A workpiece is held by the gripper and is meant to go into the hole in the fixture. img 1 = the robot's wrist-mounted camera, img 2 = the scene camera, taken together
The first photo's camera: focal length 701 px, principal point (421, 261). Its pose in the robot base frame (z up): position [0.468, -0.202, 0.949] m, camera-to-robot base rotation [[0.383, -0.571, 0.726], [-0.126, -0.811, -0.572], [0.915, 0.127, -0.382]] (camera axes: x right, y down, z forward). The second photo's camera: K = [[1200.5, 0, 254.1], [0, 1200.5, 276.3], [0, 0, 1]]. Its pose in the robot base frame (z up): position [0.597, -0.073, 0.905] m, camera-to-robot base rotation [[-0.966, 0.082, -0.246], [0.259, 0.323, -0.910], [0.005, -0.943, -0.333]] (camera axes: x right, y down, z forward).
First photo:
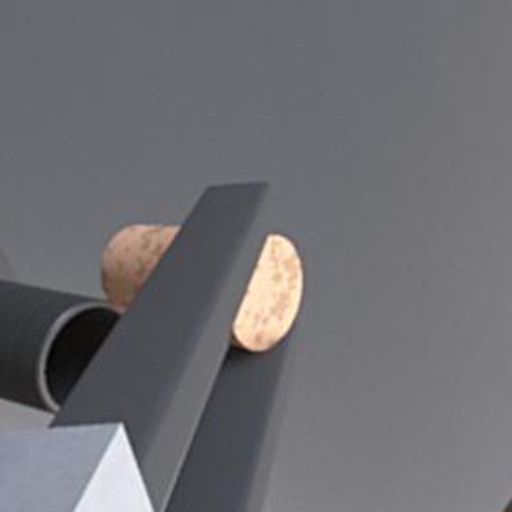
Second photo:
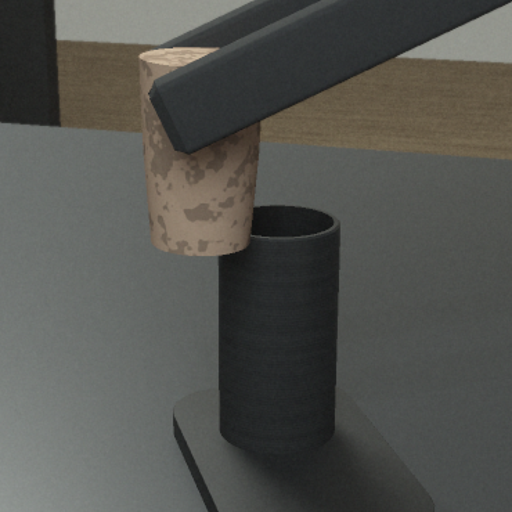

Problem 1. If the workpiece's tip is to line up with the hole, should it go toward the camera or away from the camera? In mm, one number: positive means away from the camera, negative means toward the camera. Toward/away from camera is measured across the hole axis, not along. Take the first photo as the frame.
-4.8
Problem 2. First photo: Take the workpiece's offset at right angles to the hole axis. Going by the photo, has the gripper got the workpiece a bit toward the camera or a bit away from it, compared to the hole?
A bit away from the camera, 4.8 mm.
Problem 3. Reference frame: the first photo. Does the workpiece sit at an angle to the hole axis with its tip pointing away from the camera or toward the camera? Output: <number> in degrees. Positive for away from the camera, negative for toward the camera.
+1
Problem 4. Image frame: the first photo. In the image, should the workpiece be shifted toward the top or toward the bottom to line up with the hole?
Toward the bottom
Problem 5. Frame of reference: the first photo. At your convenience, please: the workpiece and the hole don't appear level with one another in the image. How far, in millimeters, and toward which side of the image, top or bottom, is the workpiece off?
Toward the top, 19.9 mm
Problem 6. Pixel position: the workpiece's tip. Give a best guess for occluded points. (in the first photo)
(136, 268)
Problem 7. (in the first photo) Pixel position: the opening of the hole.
(91, 359)
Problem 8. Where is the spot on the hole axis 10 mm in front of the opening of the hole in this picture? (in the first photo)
(129, 368)
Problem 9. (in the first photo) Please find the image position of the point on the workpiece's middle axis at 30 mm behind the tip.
(251, 290)
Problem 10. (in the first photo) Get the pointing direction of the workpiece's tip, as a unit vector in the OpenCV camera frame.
[-0.91, -0.14, 0.40]
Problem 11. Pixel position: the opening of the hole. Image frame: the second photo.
(279, 220)
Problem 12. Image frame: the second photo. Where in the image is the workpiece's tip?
(200, 240)
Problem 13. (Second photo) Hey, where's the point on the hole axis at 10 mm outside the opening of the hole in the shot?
(279, 171)
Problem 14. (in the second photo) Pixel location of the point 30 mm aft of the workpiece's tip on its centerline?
(201, 79)
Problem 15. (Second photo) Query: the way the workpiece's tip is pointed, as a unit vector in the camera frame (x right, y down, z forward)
[-0.02, 0.94, 0.33]
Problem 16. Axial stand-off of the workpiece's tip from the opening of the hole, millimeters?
0.3 mm
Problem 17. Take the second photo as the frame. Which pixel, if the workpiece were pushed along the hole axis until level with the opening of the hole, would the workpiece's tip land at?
(200, 242)
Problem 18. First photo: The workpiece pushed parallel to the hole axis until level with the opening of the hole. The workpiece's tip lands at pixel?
(135, 268)
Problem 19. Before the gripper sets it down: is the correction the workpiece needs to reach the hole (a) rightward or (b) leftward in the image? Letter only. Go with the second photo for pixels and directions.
a
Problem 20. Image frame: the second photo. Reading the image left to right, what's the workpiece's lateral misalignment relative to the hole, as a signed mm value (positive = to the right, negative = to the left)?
-15.0 mm
